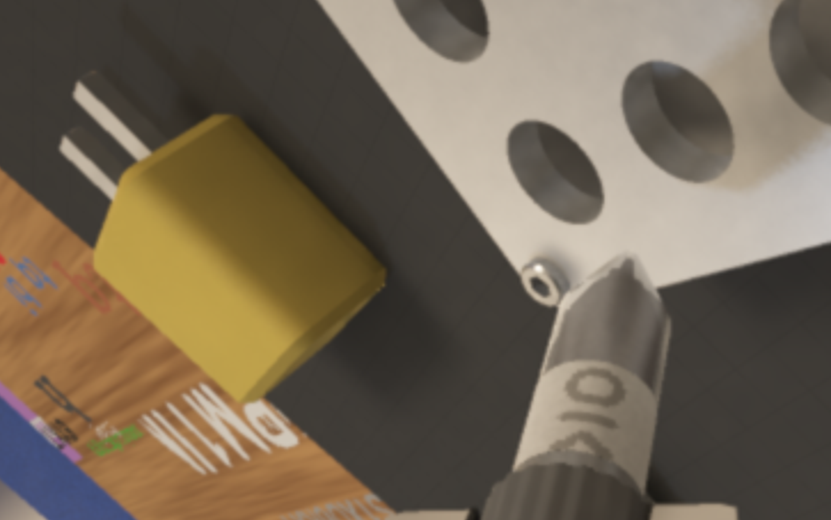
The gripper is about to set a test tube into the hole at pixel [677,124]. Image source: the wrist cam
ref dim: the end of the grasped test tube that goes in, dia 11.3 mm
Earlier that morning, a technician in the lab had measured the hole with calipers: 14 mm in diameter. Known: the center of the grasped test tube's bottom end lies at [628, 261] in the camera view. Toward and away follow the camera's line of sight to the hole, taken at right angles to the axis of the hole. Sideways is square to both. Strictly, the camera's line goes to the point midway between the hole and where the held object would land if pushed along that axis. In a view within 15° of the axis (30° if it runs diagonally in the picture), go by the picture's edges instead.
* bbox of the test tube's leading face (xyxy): [615, 251, 641, 272]
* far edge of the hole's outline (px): [646, 155]
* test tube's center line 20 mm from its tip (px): [600, 388]
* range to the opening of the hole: 12.1 cm
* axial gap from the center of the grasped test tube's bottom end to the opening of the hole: 10 mm
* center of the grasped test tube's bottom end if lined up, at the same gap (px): [621, 174]
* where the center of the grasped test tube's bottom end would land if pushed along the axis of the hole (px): [679, 210]
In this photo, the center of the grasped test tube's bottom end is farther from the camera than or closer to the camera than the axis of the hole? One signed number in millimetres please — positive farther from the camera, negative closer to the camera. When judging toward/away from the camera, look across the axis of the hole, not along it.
+9
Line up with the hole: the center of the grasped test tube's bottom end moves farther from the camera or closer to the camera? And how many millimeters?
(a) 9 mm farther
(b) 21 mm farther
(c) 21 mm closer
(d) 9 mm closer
d
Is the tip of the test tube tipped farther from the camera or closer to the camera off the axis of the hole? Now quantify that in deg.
19.9° farther
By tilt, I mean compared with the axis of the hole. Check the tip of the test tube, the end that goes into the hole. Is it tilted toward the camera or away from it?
Away from it
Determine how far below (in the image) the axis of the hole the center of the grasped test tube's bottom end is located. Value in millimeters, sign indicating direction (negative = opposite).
+7
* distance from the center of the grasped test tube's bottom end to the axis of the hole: 11 mm
